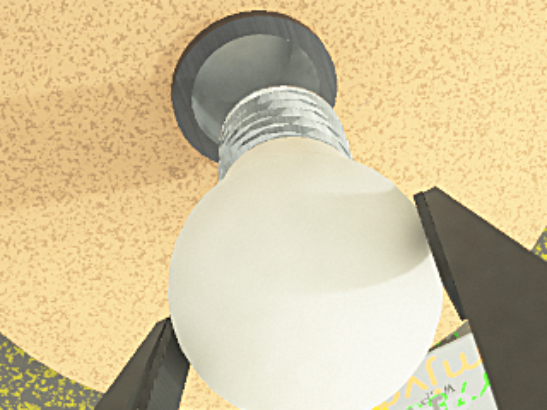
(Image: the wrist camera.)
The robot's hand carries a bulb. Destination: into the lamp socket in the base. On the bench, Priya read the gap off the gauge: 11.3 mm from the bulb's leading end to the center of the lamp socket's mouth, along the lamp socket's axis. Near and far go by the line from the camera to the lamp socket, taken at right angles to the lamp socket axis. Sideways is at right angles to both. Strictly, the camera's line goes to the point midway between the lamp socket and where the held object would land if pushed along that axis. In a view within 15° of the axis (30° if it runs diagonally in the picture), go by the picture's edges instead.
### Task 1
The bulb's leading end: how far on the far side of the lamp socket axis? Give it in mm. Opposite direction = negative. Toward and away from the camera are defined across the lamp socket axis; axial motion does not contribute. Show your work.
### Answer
Leading end at [281, 141], lamp socket at [256, 95]
Gap along the axis ≈ 11.3 mm
Pushed straight in, it lands at [269, 116]
Its miss has a component of 25.3 px farther from the camera
Scale that way ≈ 4.18 px/mm
Offset = 25.3 / 4.18 = 6.1 mm
=> 6.1
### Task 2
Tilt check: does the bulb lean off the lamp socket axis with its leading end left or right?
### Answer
right
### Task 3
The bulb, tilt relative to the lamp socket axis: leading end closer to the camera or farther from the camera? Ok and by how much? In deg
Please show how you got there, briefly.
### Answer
Leading end at [281, 141]
50 mm back along its center line: [303, 277]
If it were straight, that would be at [348, 286]
The difference has a component of 25.1 px closer to the camera
At about 4.91 px/mm, that's 25.1 / 4.91 = 5.1 mm
Its tail end leans asin(5.1 / 50) = 6° that way, so its leading end points farther from the camera
=> 6° farther
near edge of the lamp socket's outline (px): [231, 41]
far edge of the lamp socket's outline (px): [279, 145]
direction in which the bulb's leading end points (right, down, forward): [-0.09, -0.42, 0.90]
